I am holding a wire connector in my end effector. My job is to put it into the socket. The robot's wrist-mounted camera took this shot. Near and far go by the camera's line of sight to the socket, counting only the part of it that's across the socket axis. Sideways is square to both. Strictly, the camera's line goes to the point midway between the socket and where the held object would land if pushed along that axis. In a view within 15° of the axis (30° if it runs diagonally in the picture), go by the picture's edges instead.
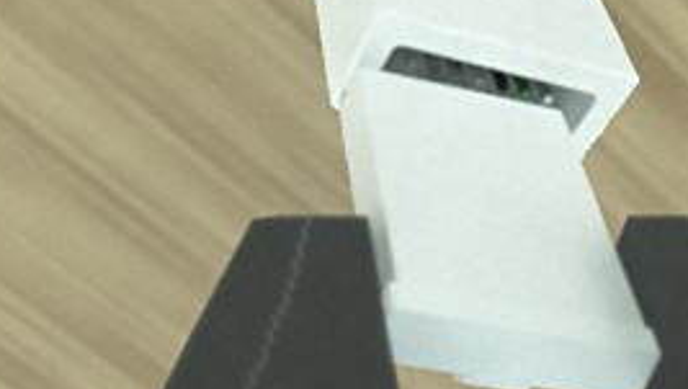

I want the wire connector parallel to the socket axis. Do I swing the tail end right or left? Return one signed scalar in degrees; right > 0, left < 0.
0.0

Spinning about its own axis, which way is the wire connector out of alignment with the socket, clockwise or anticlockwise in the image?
It's out anticlockwise.

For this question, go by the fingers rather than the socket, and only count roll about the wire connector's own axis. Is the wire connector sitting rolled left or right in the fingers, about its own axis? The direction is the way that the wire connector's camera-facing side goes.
right

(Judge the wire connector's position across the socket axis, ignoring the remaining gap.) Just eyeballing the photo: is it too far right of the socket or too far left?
It's too far left.

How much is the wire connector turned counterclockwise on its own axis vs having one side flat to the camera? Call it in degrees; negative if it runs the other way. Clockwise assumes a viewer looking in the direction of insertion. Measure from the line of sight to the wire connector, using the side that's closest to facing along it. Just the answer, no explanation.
-35.7

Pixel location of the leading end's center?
(449, 109)

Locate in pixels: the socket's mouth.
(484, 94)

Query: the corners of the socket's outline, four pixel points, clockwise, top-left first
(394, 42), (601, 95), (567, 142), (367, 93)

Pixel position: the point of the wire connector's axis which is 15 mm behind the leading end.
(488, 249)

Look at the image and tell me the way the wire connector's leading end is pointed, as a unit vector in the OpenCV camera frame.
[0.00, -0.69, 0.72]

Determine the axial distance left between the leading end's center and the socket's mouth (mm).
1

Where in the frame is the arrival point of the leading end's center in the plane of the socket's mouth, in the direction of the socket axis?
(447, 99)

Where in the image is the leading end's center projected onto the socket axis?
(487, 103)
